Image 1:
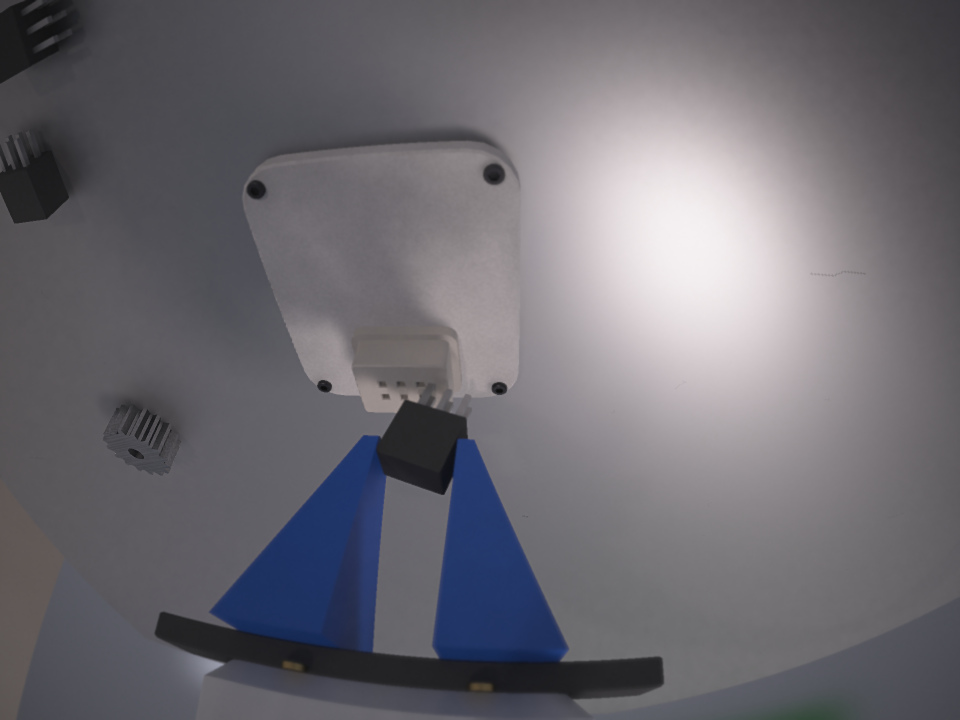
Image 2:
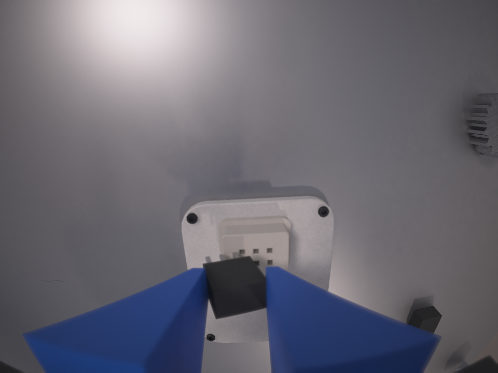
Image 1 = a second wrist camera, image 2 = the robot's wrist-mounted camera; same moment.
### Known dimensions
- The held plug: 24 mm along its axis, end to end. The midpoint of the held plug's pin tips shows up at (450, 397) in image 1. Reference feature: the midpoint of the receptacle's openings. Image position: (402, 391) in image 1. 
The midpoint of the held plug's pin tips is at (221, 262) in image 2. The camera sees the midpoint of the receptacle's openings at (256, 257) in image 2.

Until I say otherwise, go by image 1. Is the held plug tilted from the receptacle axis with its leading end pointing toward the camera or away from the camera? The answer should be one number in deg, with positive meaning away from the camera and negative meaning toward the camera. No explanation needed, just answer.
-4
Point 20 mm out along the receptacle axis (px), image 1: (391, 455)
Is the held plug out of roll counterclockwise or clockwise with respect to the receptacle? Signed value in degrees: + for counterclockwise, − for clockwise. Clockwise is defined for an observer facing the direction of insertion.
-1
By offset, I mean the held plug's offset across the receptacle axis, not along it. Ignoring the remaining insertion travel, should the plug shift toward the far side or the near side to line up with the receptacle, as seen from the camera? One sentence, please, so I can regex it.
It should shift toward the far side.
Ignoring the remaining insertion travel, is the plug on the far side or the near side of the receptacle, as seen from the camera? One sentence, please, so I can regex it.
It is on the near side.
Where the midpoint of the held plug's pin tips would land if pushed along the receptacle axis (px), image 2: (222, 259)
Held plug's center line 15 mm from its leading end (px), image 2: (232, 283)
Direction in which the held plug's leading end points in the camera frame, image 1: [0.35, -0.68, 0.64]
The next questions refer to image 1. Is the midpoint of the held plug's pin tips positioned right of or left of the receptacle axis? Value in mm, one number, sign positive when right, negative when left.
12.5
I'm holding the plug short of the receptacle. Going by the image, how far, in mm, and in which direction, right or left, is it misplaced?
12.5 mm, right
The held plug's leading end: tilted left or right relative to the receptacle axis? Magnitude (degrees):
18 degrees right
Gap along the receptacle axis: 2.0 mm
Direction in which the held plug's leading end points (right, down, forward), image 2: [-0.32, -0.22, 0.92]
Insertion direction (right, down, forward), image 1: [0.05, -0.73, 0.69]
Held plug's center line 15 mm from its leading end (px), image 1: (426, 442)
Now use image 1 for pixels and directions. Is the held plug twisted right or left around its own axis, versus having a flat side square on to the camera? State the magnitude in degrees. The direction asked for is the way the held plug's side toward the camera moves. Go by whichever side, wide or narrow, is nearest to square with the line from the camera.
21 degrees left
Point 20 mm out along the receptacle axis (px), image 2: (258, 288)
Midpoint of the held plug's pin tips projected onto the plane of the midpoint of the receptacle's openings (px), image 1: (451, 391)
